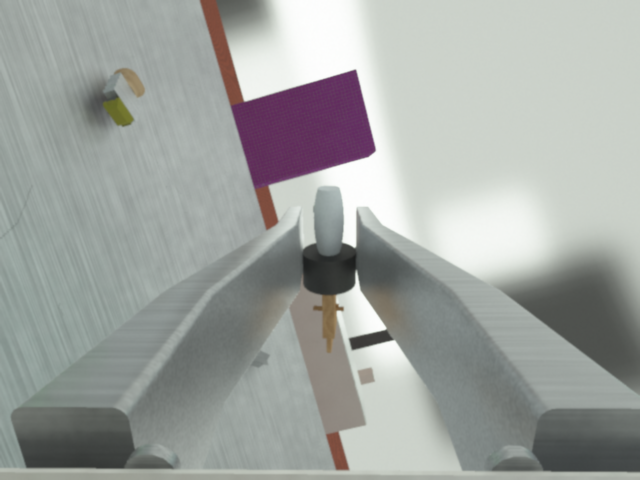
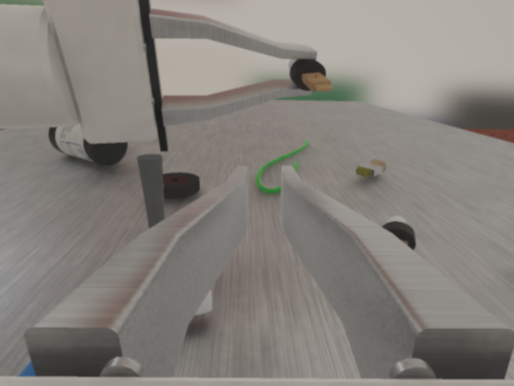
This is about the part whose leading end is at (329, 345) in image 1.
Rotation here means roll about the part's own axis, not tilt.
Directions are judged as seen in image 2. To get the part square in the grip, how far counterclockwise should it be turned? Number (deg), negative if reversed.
-5
